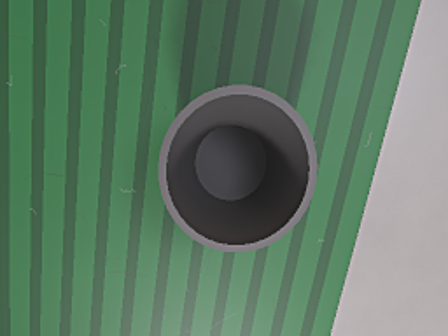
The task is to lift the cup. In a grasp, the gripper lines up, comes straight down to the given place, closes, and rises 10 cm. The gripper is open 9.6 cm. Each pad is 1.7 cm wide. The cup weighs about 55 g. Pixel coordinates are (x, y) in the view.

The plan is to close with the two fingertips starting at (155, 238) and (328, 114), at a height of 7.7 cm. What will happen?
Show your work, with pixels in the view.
Way in: clear.
The fingers overlap it by 0.7 cm from their tips.
Width at the pads: 6.9 cm
Once gripped, the pads press on it head-on.
Weight: about 55 g
Center of mass: (233, 167), 0.3 cm horizontally from the middle of where it's gripped
The pads can hold that.
Answer: It's held firmly, and lifts cleanly.
